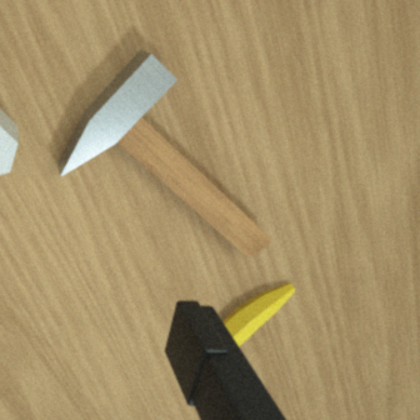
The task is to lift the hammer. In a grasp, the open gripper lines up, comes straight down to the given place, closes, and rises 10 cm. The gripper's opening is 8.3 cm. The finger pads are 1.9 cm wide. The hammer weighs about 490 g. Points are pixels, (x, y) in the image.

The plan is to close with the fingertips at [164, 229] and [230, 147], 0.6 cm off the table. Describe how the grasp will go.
It swings in the fingers, since they grip too far from its center of mass.
